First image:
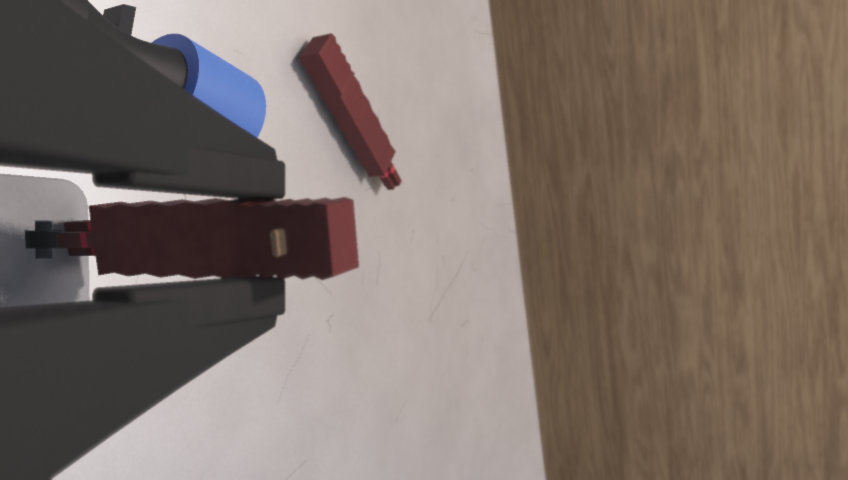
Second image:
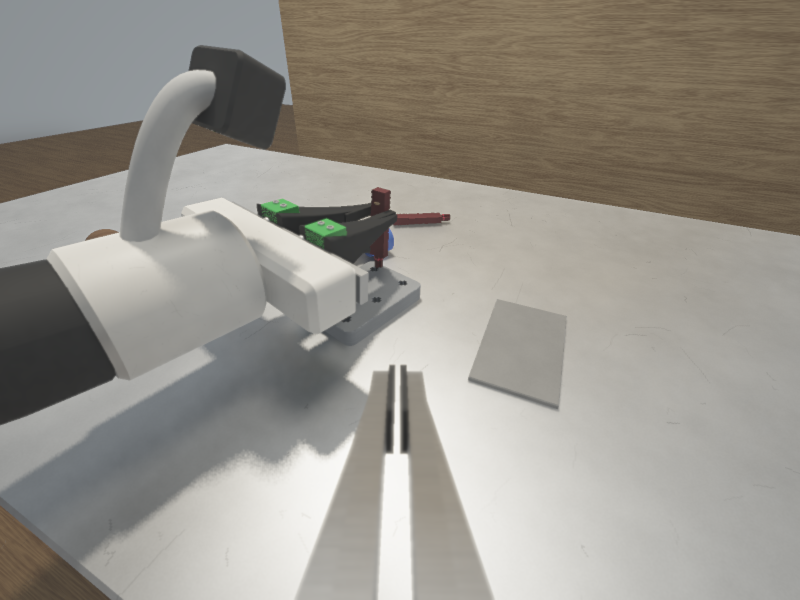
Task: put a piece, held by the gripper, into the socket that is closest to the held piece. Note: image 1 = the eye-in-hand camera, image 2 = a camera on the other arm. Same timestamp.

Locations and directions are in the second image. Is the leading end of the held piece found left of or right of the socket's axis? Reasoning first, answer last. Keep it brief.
Leading end at (378, 266), socket at (374, 269)
Gap along the axis ≈ 0.3 mm
Pushed straight in, it lands at (378, 266)
Its miss has a component of 4.4 px right
Scale that way ≈ 1.2 px/mm
Offset = 4.4 / 1.2 = 3.7 mm
Answer: right
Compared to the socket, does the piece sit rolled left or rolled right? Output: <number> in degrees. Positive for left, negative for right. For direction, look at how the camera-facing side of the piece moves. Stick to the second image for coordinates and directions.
-9
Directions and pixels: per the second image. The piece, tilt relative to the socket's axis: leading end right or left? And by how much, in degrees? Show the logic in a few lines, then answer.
Leading end at (378, 266)
50 mm back along its center line: (380, 208)
If it were straight, that would be at (377, 208)
The difference has a component of 3.0 px right
At about 1.33 px/mm, that's 3.0 / 1.33 = 2.3 mm
Its tail end leans asin(2.3 / 50) = 3° that way, so its leading end points left
Answer: left, 3 degrees
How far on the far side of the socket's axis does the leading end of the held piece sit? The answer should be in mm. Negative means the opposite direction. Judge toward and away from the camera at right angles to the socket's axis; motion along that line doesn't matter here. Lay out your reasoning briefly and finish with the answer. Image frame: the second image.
The second image: leading end at (378, 266), socket at (374, 269)
The first image: leading end at (72, 237), socket at (44, 239)
Let g be the gap along the axis, d the offset away from the second image's camera, and s the offset to the right in the second image
s ≈ 3.7 mm
In the second image it looks 2.4 mm out along the axis: 0.86 g + 0.52 d = 2.4
In the first image it looks -0.1 mm across the axis (down is positive): -0.66 d + 0.75 s = -0.1
Solving: g = 0.2 mm, d = 4.4 mm
Answer: 4.4
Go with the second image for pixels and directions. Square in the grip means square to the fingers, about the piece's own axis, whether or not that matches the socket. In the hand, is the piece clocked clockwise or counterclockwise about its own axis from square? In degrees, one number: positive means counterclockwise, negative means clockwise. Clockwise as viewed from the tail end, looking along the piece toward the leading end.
9
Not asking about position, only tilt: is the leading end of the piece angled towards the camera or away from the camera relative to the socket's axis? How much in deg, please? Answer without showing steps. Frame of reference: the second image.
0 degrees
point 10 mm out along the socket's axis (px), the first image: (77, 238)
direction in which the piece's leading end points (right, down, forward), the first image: [-0.90, 0.00, 0.43]
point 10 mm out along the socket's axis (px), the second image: (373, 258)
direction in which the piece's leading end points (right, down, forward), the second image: [-0.06, 0.81, 0.58]
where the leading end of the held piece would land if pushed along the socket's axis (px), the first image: (71, 238)
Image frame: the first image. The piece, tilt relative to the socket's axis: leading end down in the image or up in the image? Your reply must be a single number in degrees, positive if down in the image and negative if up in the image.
-2
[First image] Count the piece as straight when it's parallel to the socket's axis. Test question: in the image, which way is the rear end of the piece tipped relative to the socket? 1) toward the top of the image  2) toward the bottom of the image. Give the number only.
2
